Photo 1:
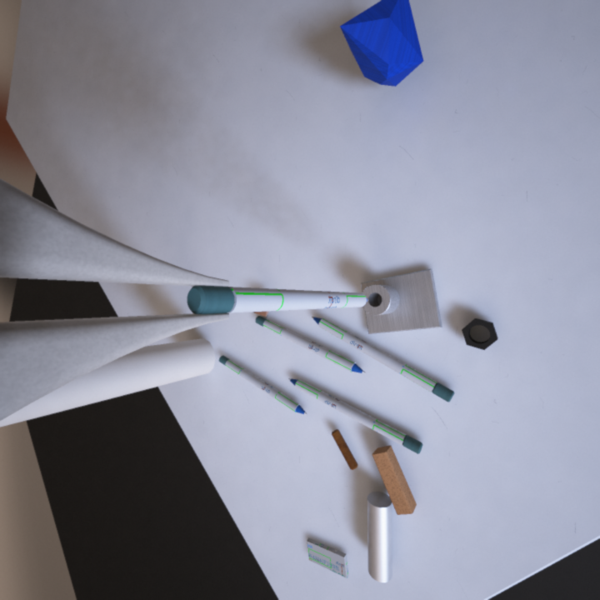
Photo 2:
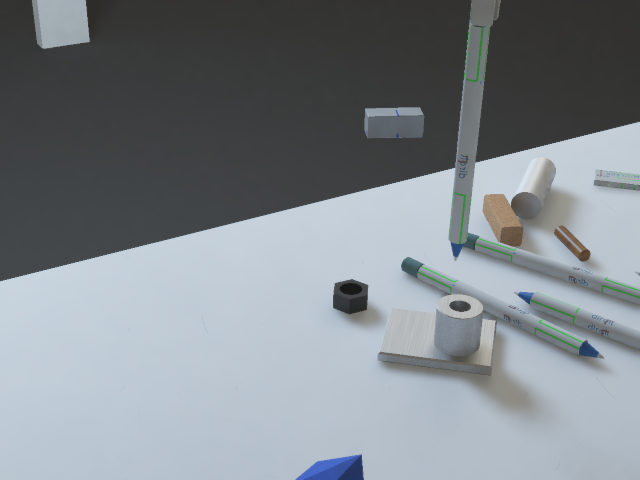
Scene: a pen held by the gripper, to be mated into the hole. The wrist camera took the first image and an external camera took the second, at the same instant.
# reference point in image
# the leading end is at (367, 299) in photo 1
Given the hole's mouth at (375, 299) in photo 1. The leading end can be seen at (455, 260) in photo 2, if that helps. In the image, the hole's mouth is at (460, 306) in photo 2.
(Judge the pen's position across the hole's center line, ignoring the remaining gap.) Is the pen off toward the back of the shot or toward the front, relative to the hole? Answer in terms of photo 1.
Toward the front
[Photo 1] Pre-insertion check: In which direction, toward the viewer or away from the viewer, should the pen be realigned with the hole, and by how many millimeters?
Away from the viewer, 5 mm
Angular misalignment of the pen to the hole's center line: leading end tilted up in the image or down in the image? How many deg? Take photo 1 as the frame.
Down, 0.8°
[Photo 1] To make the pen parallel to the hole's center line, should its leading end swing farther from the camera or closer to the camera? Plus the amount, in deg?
Farther, 0.9°
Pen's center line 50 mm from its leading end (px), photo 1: (331, 299)
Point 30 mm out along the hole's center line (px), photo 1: (359, 300)
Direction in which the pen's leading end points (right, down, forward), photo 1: [0.59, 0.00, 0.81]
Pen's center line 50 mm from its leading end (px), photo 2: (464, 171)
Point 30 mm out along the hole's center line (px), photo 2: (464, 255)
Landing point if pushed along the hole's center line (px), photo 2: (451, 304)
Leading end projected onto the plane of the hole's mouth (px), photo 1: (380, 299)
